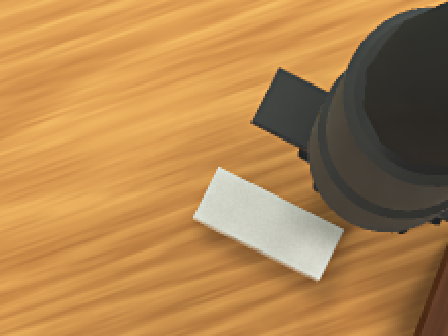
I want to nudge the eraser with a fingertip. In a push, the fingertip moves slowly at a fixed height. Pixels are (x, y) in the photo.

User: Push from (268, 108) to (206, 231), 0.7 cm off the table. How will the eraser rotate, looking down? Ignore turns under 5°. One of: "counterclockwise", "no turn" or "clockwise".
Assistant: counterclockwise
